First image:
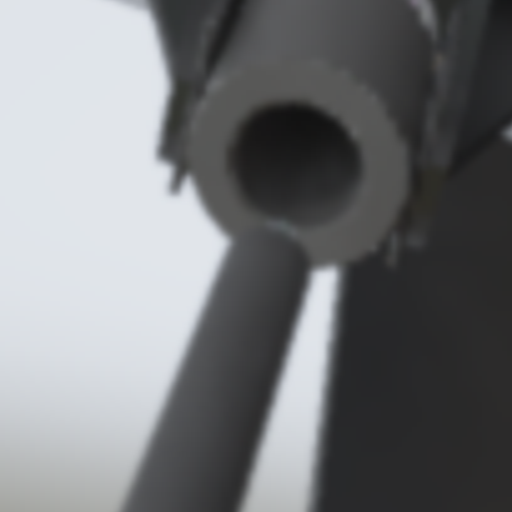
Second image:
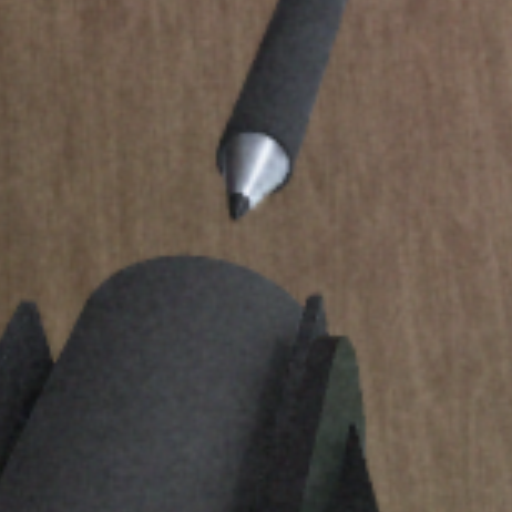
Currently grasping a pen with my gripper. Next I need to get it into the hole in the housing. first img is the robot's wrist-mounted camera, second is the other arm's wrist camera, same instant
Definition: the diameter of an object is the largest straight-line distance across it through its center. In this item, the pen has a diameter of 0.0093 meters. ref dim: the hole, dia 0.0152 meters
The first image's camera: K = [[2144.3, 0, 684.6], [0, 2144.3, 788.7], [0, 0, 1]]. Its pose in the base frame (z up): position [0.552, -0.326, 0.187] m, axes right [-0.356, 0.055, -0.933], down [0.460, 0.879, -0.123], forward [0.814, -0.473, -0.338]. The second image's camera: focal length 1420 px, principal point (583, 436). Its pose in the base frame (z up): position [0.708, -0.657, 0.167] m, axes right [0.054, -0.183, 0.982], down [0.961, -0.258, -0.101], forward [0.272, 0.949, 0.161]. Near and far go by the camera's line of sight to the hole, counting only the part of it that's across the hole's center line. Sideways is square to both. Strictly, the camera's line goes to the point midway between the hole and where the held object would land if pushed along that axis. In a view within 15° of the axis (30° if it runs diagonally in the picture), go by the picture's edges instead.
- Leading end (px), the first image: (284, 221)
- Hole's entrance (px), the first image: (297, 168)
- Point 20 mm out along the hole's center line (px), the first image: (275, 235)
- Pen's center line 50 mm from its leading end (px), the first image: (209, 434)
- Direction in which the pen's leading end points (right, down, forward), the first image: [-0.02, -0.59, 0.81]
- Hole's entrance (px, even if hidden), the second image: (205, 361)
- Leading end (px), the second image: (234, 217)
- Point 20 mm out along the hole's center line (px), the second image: (240, 259)
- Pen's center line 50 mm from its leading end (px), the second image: (299, 37)
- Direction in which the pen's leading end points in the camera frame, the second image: [0.01, 0.63, -0.78]
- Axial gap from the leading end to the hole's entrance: 23 mm
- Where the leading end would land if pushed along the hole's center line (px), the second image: (191, 333)
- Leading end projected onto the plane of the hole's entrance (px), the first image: (311, 143)
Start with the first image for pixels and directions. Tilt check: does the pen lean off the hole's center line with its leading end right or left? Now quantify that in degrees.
0°
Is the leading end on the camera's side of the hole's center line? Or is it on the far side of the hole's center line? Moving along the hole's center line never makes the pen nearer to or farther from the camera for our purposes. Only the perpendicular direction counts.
Camera's side
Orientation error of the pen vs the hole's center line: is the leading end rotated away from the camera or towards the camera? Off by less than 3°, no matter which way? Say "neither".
neither
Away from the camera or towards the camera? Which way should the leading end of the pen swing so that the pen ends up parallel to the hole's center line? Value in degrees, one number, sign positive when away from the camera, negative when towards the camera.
-1
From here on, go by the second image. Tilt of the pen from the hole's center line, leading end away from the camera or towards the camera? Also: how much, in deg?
Away, 1°
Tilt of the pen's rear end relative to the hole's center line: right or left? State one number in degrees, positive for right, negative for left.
0
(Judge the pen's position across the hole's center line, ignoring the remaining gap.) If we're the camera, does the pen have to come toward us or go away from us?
away from us
